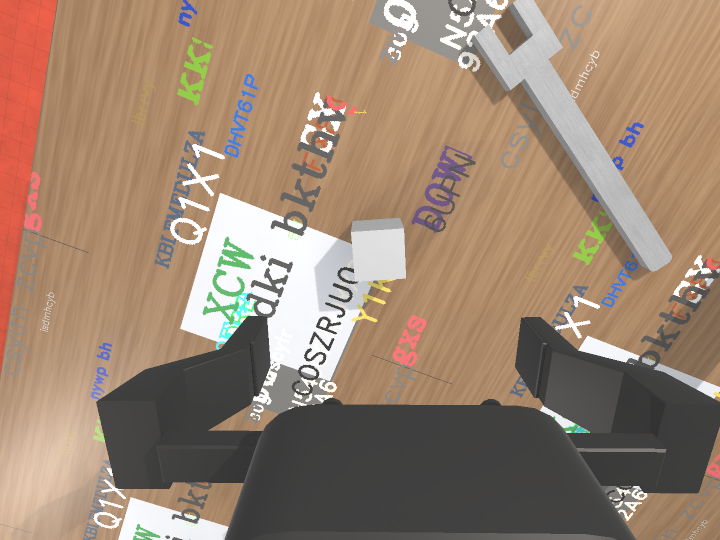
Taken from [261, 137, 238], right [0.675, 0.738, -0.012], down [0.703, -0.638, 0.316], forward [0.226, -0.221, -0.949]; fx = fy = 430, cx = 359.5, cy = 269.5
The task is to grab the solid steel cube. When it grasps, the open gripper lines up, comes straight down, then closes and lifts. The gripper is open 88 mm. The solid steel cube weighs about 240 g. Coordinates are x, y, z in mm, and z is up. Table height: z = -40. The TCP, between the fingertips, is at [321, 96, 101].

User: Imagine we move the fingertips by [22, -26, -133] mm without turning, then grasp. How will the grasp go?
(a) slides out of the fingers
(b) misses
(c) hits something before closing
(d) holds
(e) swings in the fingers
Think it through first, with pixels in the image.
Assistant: Open fingertips: [307, 293] and [438, 293]
Their height above the table: 8 mm
Way in: clear.
Between the pads: nothing. They close 7 mm to the side of it.
Answer: b

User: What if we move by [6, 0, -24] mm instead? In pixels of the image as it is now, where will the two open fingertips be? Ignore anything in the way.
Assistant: [291, 323] and [506, 324]

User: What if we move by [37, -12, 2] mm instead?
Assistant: [317, 427] and [552, 429]
